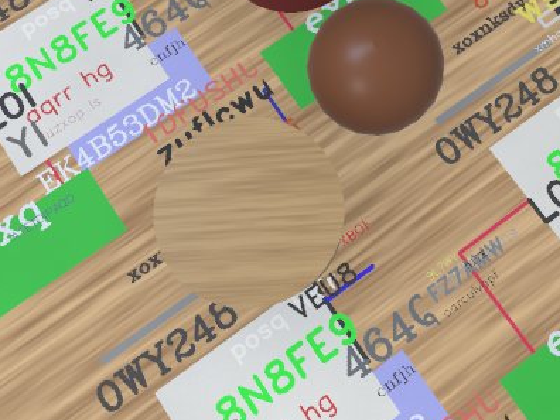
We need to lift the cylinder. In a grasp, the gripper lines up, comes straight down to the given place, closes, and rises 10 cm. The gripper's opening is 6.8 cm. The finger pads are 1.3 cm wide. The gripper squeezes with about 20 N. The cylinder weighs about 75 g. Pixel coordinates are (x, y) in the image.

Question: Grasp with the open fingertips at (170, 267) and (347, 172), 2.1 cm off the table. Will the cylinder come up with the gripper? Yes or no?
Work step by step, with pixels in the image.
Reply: Way in: clear.
The fingers overlap it by 2.7 cm from their tips.
Width at the pads: 5.6 cm
Once gripped, the pads press on it head-on.
Weight: about 75 g
Center of mass: (258, 216), 0.1 cm horizontally from the middle of where it's gripped
The pads can hold that.
Answer: Yes
